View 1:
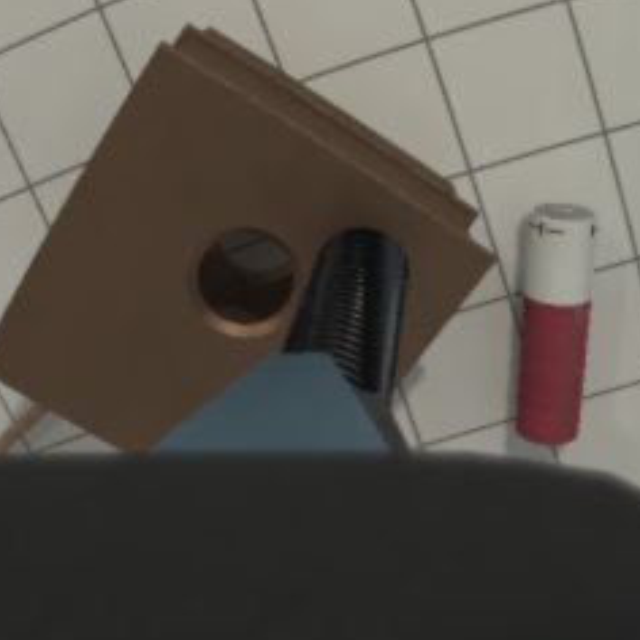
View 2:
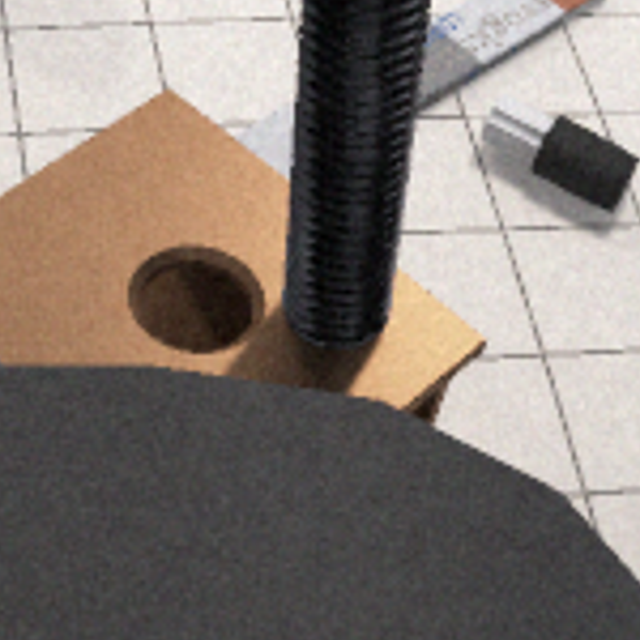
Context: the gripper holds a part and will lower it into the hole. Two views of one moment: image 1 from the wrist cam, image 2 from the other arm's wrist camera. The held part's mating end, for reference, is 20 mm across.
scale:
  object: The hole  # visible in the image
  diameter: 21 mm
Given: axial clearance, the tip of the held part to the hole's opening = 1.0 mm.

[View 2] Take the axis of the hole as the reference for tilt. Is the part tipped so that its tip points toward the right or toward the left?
Its tip points toward the right.

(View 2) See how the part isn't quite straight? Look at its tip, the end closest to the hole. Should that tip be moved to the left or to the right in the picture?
Left

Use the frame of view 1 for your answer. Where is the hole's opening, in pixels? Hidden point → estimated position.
x=244, y=283

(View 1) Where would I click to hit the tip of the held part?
x=362, y=269

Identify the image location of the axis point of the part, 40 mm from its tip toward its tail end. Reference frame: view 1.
x=343, y=344

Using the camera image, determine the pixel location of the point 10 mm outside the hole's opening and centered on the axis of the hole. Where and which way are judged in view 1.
x=239, y=299

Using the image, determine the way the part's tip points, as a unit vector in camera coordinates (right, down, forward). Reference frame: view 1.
[0.09, -0.55, 0.83]

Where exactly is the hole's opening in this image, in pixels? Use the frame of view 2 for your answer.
x=196, y=298

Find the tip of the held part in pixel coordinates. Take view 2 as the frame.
x=335, y=310

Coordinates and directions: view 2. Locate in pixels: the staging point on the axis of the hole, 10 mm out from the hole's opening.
x=202, y=262

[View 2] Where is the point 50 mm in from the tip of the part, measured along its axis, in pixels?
x=355, y=112

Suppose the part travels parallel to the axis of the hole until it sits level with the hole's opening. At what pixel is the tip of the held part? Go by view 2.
x=334, y=313

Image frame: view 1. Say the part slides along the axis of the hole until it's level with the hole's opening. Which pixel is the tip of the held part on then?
x=362, y=267
